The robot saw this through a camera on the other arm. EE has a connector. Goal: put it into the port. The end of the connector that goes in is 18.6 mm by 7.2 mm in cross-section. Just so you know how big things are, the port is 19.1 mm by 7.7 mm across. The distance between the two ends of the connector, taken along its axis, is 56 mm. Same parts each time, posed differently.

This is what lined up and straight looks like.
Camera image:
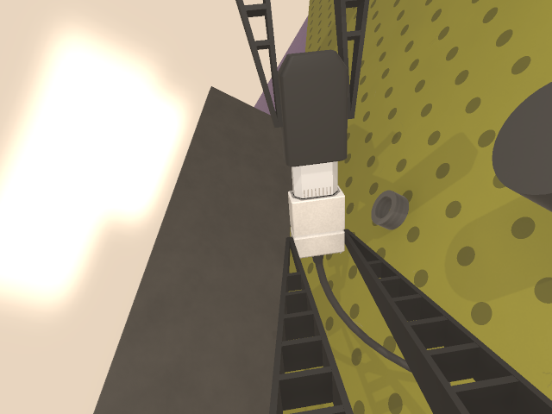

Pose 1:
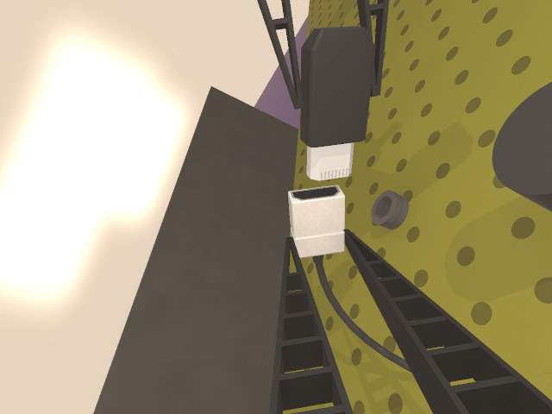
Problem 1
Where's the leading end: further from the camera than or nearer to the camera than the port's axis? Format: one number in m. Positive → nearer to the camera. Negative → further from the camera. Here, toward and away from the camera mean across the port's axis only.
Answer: -0.0017
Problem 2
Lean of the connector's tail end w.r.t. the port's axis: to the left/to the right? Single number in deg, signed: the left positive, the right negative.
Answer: -3.6
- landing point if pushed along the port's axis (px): (330, 191)

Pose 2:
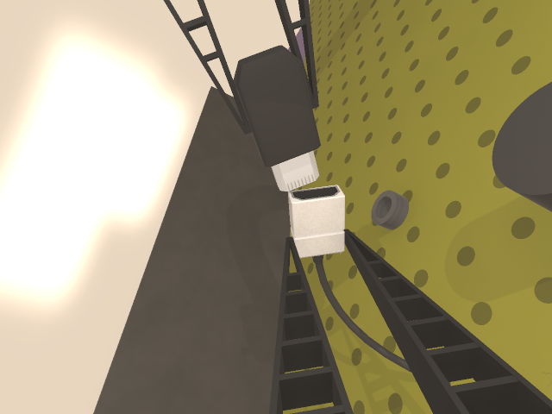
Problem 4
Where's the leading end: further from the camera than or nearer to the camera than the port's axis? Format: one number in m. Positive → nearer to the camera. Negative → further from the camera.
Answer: -0.0055
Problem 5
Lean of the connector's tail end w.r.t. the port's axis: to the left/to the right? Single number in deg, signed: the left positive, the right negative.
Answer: 10.8
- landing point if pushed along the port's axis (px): (299, 188)

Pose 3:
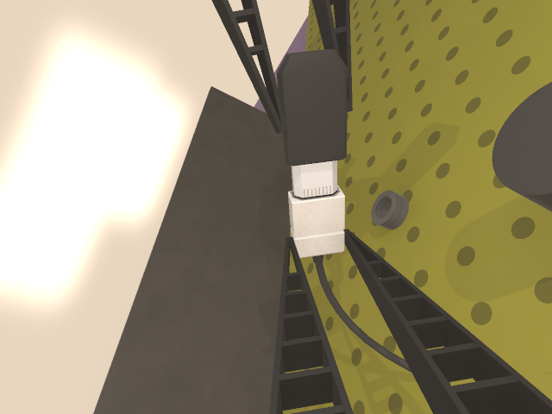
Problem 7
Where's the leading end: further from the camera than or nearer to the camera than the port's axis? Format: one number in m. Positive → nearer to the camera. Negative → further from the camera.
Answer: 0.0000
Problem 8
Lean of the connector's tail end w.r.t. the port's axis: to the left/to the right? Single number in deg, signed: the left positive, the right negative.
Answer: 0.2
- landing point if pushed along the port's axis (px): (315, 193)

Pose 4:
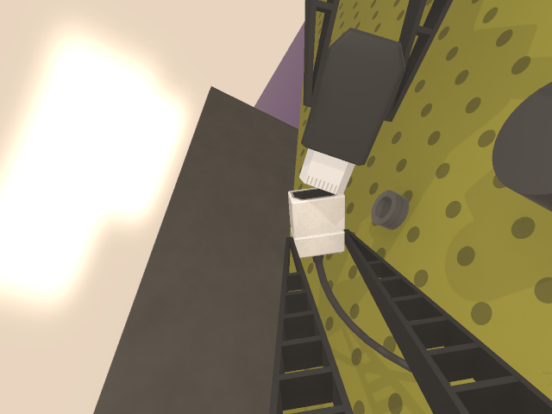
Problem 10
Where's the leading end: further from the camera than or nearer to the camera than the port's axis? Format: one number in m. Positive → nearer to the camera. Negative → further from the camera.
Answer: 0.0082
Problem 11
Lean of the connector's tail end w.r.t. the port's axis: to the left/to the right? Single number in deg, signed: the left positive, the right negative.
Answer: -18.2
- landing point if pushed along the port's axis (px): (321, 202)

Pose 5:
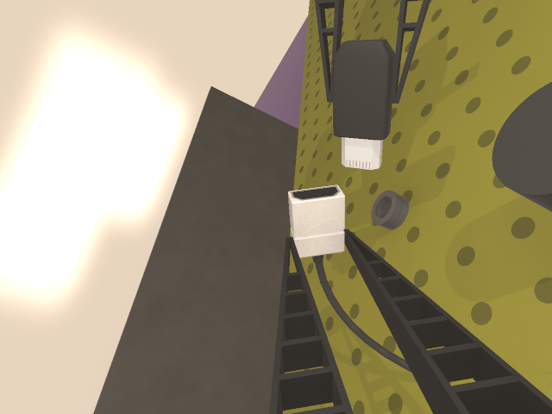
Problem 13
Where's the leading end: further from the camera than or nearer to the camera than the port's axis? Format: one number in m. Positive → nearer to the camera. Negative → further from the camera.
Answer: -0.0288
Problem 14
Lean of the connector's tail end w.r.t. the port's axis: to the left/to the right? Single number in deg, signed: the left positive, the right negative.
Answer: 0.0
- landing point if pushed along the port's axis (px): (360, 166)

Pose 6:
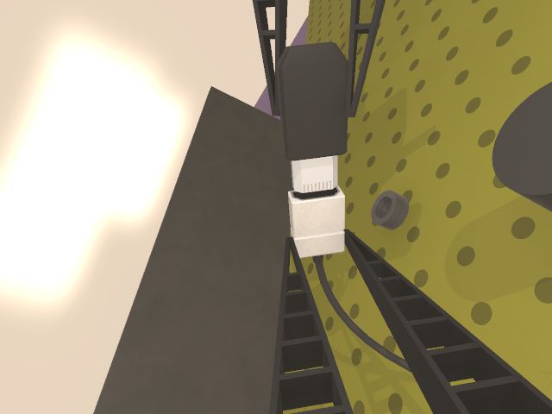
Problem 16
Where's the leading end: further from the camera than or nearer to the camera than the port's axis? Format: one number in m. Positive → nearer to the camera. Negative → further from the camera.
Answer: 0.0002
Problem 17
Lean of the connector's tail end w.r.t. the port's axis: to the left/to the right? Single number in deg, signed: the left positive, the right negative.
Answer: 0.2
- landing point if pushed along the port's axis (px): (315, 193)

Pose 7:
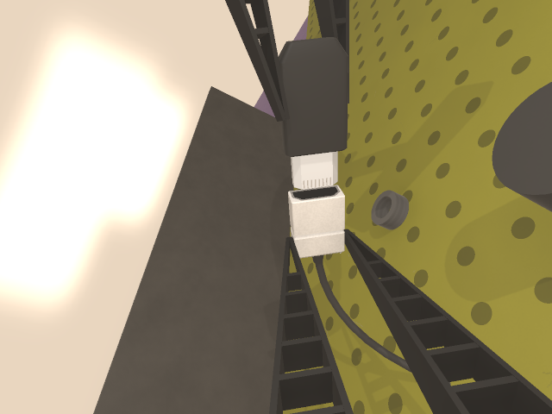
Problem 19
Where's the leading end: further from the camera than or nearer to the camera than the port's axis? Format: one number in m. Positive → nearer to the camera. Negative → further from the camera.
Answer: 0.0001
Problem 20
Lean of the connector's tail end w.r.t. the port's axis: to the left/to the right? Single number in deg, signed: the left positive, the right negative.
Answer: 0.0
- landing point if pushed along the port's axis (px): (315, 193)
